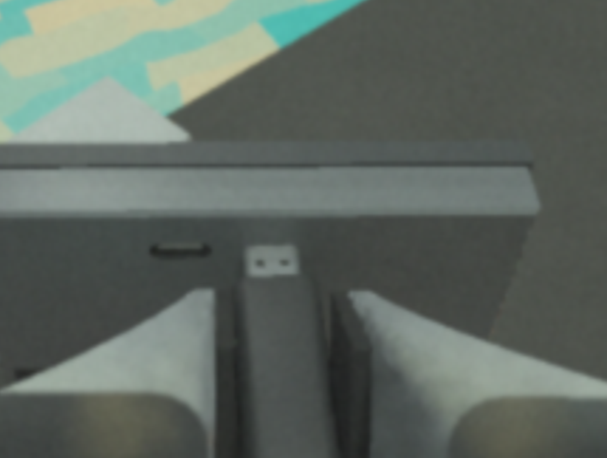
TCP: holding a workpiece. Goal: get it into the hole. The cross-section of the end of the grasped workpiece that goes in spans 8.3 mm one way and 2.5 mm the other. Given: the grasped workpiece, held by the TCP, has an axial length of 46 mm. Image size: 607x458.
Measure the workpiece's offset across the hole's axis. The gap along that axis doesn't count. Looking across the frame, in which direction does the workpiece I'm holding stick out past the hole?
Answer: To the right.
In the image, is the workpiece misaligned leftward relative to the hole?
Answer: No
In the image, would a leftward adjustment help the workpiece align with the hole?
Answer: Yes
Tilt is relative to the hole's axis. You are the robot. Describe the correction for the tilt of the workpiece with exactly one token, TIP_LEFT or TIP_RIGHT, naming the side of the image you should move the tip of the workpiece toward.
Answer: TIP_RIGHT
